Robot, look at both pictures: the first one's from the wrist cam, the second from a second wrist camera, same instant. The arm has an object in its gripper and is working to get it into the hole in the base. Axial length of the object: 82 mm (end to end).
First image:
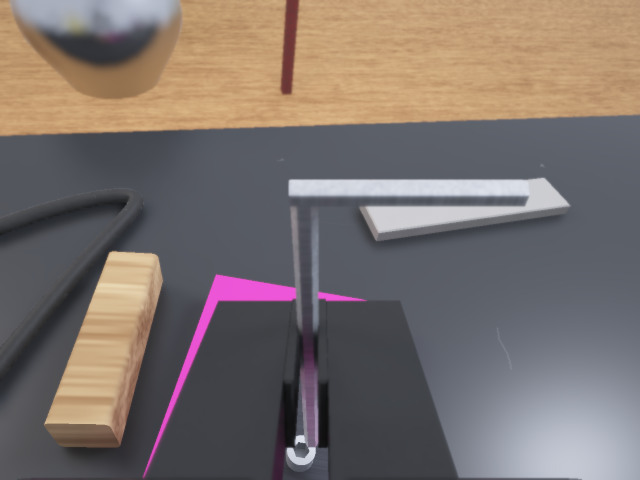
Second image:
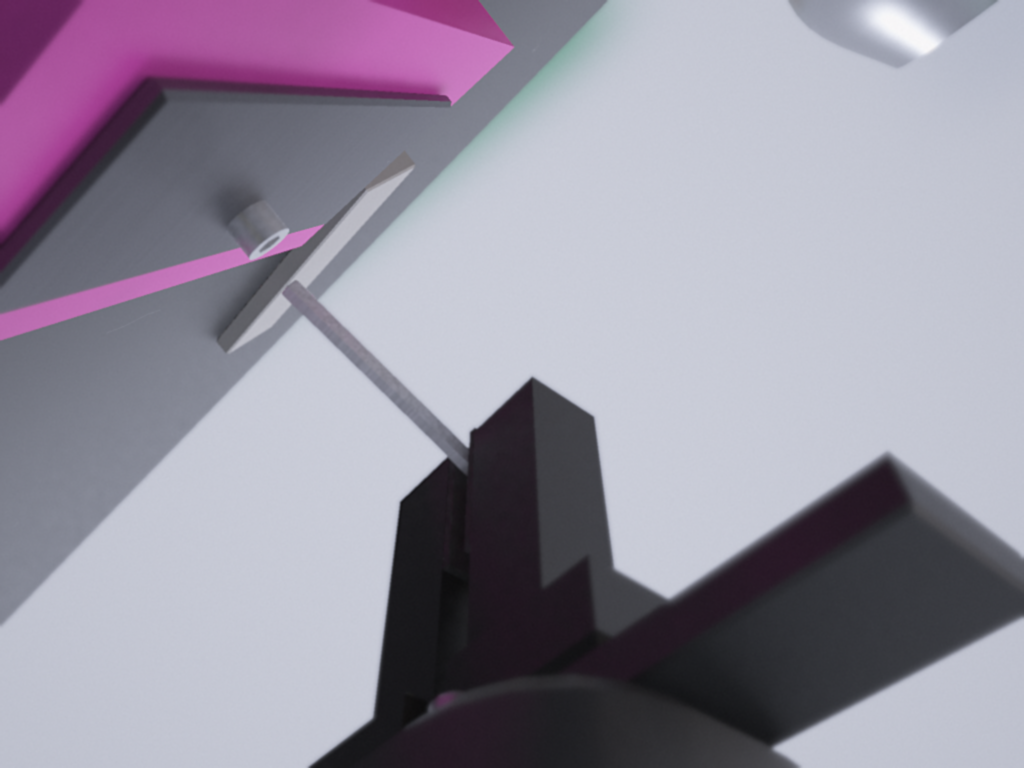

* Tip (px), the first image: (311, 441)
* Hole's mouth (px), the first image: (301, 450)
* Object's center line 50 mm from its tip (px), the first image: (308, 326)
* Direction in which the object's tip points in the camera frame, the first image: [0.00, 0.70, 0.71]
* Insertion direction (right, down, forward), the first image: [-0.12, 0.68, 0.72]
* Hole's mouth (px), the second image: (269, 244)
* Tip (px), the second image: (289, 286)
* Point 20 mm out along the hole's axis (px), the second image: (354, 347)
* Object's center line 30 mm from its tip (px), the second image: (429, 424)
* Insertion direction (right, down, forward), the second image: [-0.62, -0.78, -0.09]
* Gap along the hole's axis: 7 mm
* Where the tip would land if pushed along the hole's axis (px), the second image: (261, 252)
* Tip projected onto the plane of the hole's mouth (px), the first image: (309, 451)
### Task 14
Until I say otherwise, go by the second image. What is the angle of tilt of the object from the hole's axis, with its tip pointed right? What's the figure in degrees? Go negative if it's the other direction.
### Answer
-6
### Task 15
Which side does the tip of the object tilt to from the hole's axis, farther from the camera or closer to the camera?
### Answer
Farther
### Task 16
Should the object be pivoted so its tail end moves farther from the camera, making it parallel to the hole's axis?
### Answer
Yes
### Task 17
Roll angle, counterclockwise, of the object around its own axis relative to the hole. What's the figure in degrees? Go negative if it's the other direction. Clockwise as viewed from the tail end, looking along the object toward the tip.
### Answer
+7
